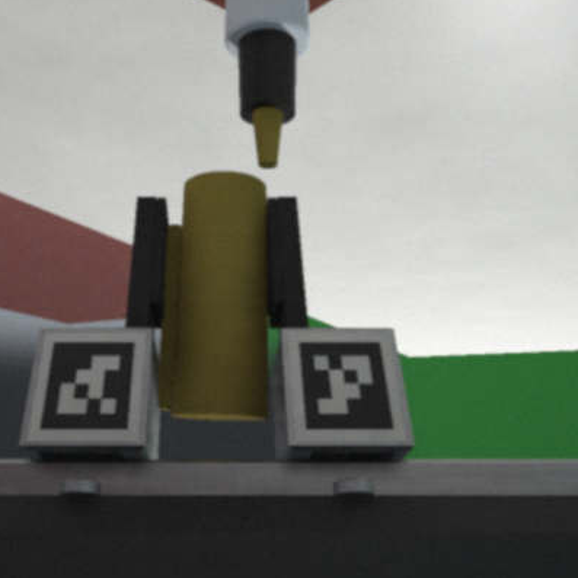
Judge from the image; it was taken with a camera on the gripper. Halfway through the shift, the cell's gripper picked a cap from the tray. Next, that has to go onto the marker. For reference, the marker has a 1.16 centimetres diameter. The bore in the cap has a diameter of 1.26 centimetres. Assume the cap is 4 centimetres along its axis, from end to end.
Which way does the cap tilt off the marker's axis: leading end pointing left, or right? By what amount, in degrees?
0°

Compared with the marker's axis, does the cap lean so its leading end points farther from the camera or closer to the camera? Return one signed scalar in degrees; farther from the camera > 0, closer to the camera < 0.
+1

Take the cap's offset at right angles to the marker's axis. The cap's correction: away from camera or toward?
Toward the camera.

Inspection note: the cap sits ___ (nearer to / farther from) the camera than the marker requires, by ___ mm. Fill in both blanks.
Farther from, 8.4 mm
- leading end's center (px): [225, 186]
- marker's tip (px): [267, 165]
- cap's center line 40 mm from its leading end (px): [219, 414]
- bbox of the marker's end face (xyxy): [258, 161, 277, 169]
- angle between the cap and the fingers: 12°
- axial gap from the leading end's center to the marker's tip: 1.0 mm
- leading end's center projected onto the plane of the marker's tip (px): [225, 181]
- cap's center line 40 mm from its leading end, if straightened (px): [219, 414]
